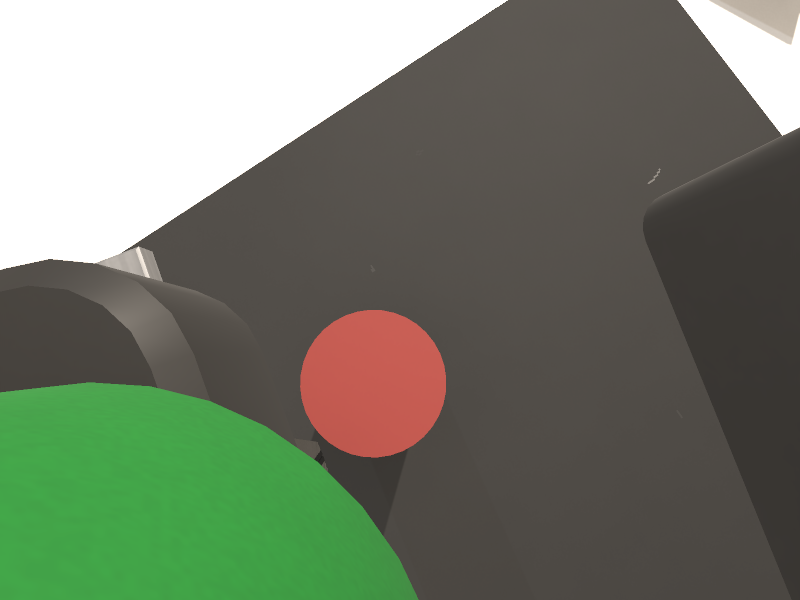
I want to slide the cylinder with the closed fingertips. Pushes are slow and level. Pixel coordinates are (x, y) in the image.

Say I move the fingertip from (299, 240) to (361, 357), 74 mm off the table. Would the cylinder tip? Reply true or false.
true
